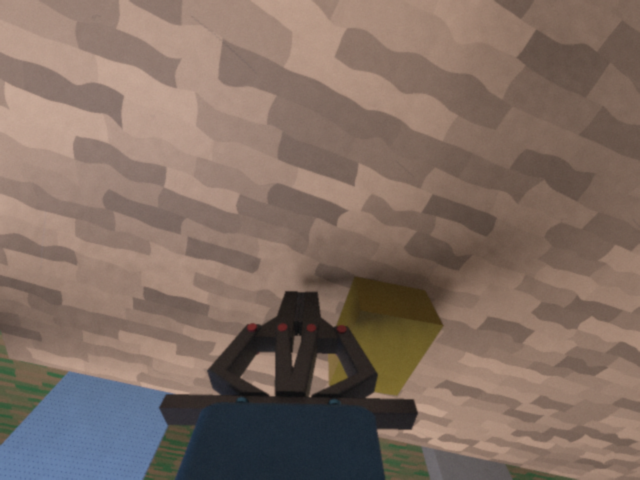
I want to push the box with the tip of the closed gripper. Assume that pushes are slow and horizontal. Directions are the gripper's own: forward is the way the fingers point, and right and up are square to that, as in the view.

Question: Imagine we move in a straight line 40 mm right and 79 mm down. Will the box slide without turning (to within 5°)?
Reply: No

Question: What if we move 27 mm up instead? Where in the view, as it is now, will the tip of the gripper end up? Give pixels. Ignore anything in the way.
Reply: (300, 262)

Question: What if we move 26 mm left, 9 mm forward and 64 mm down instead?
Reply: (269, 353)

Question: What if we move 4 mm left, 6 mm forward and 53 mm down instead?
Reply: (297, 348)
